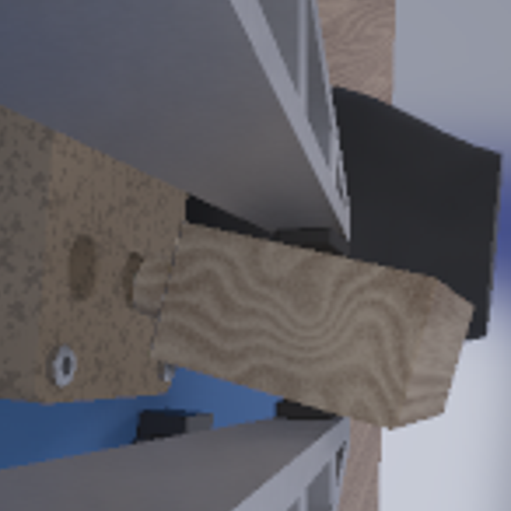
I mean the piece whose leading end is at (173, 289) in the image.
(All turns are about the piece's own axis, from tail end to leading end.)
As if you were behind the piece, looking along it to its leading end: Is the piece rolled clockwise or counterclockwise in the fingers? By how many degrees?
0.7 deg clockwise
